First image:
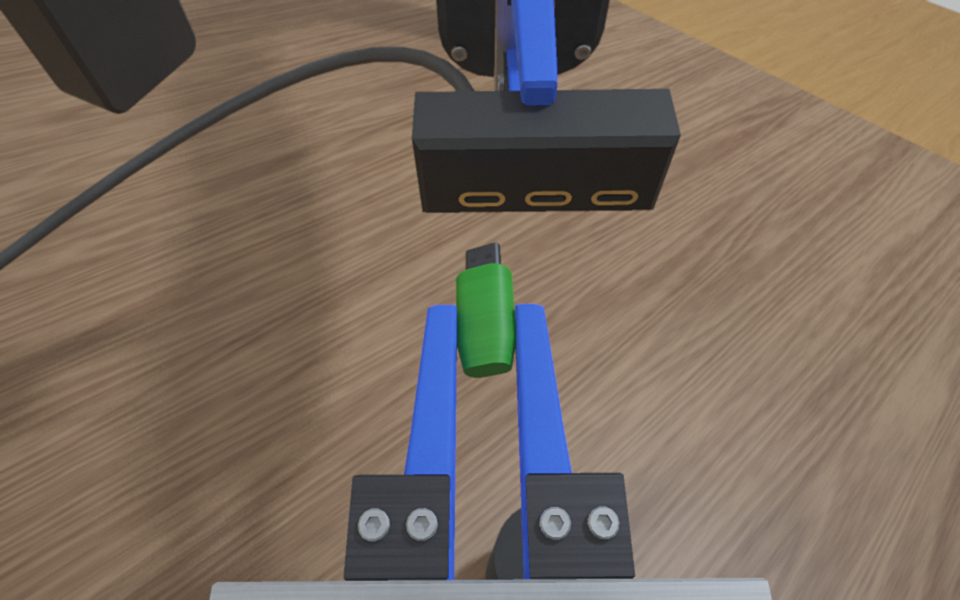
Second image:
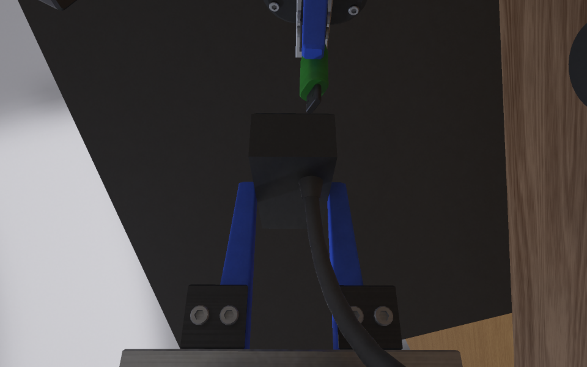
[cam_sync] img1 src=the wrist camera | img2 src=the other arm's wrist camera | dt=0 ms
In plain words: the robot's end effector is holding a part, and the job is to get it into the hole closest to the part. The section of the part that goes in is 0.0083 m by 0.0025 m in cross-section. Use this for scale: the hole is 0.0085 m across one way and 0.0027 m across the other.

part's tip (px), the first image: (482, 248)
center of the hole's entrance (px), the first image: (481, 199)
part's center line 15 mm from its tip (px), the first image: (485, 307)
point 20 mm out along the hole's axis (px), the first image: (482, 270)
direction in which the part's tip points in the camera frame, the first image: [-0.03, -0.87, 0.49]
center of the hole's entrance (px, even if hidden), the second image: (309, 138)
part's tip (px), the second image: (313, 106)
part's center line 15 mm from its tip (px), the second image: (313, 74)
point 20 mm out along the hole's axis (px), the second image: (308, 90)
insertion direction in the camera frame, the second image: [0.00, 0.89, -0.46]
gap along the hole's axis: 13.0 mm
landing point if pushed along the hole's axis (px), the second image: (314, 138)
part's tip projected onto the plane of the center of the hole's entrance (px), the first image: (482, 203)
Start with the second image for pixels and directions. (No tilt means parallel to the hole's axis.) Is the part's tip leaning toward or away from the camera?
It's leaning toward the camera.
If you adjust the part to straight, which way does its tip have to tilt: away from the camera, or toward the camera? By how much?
Away from the camera, 2 degrees
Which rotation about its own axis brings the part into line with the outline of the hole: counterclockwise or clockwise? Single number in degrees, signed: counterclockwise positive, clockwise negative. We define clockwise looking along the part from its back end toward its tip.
-23
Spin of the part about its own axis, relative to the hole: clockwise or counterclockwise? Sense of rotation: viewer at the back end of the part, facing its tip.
counterclockwise
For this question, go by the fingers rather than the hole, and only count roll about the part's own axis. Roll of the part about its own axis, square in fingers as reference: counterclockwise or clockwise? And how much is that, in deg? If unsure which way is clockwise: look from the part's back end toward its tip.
23° counterclockwise
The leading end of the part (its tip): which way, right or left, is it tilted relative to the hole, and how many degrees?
Left, 2°
